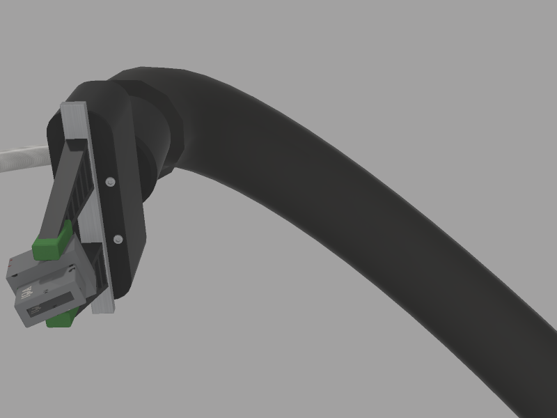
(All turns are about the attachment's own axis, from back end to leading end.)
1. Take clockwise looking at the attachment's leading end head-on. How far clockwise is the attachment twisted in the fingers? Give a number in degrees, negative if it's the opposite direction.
-16.4

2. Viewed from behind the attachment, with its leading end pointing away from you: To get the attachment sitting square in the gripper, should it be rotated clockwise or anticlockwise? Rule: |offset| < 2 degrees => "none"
Anticlockwise

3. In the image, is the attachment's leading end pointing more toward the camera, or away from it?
Toward
